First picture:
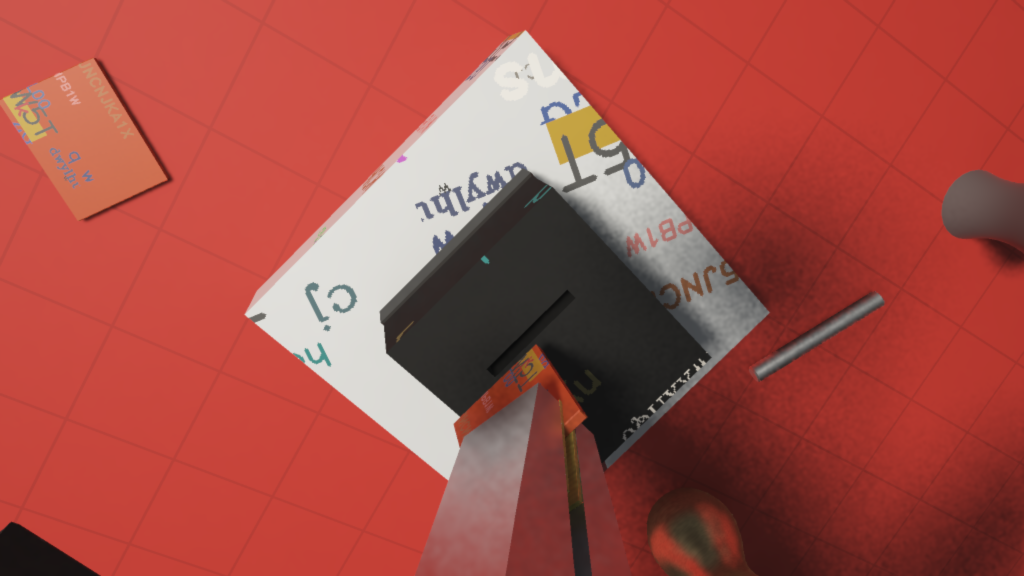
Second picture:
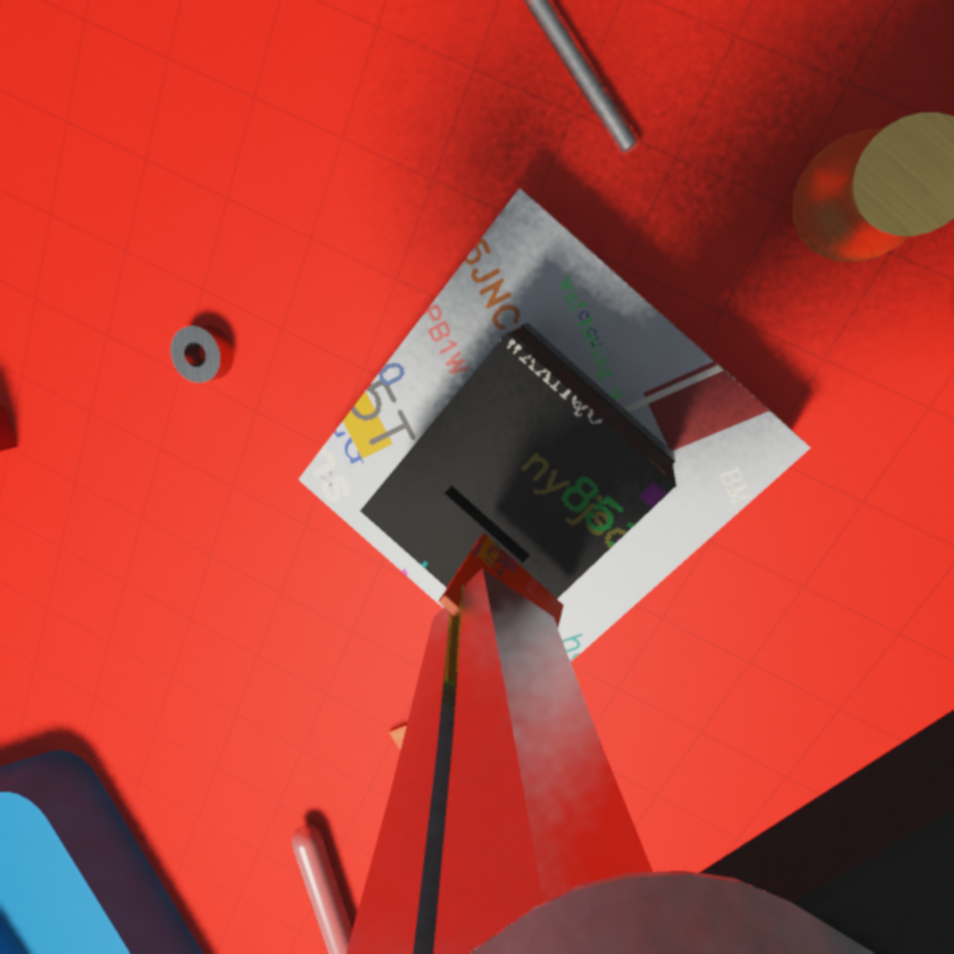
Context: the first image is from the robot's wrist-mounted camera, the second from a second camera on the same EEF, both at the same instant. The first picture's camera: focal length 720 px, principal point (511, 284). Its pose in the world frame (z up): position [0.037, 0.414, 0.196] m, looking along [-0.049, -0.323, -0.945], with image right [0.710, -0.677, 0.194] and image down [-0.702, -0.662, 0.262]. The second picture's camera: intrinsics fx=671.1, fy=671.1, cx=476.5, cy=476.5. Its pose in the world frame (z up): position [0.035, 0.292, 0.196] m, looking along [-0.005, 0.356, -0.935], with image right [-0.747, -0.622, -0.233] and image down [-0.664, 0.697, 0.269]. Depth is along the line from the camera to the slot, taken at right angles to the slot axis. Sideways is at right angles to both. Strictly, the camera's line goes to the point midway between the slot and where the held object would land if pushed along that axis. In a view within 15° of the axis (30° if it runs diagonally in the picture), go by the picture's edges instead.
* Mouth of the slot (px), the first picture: (531, 333)
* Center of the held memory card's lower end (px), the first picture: (497, 386)
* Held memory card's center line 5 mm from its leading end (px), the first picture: (502, 396)
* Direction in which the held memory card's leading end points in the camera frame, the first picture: [-0.19, -0.26, 0.95]
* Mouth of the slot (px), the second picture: (487, 524)
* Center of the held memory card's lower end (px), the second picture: (521, 571)
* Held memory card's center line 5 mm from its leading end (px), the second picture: (517, 580)
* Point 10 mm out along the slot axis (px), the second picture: (477, 539)
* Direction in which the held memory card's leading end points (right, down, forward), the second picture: [0.23, -0.27, 0.93]
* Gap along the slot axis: 7.5 mm
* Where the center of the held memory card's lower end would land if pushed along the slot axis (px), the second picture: (526, 558)
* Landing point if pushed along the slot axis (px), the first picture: (491, 373)
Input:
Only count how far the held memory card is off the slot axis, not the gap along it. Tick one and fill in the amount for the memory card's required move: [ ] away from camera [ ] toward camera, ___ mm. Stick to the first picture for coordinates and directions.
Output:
Toward camera, 3.7 mm
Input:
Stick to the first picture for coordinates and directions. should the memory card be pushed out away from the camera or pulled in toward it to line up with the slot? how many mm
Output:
pulled in toward the camera, 3.7 mm
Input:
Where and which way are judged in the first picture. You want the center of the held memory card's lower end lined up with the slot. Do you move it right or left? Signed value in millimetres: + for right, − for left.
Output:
11.6
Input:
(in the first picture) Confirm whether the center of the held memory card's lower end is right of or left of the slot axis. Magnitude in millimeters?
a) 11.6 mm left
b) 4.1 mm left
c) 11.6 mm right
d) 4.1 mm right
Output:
a
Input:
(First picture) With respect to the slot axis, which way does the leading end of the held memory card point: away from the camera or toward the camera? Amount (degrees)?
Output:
0 deg
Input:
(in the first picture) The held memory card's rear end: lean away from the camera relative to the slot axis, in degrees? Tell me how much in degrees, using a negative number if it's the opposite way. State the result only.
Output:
0
